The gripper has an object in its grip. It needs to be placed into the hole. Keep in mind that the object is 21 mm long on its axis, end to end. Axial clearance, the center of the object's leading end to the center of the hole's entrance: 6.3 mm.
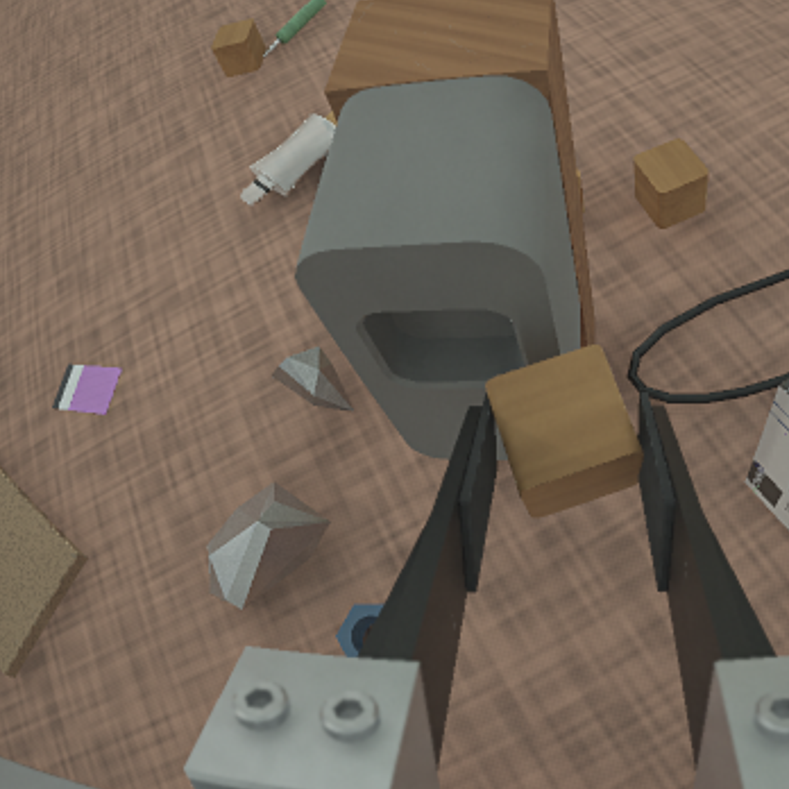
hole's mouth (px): (446, 353)
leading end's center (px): (548, 385)
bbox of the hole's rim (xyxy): [353, 311, 528, 387]
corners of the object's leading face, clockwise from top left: (482, 380), (601, 341), (605, 388), (501, 423)
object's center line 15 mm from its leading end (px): (574, 458)
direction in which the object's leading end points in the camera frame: [-0.30, -0.82, 0.48]
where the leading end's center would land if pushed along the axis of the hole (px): (549, 354)

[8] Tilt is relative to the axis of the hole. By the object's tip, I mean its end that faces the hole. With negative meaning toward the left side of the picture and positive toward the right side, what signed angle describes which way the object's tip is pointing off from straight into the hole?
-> -20°

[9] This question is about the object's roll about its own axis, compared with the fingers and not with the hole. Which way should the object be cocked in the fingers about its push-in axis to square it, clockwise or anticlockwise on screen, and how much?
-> clockwise, 4°

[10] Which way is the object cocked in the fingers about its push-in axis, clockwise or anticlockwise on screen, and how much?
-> anticlockwise, 4°
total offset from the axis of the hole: 19.6 mm
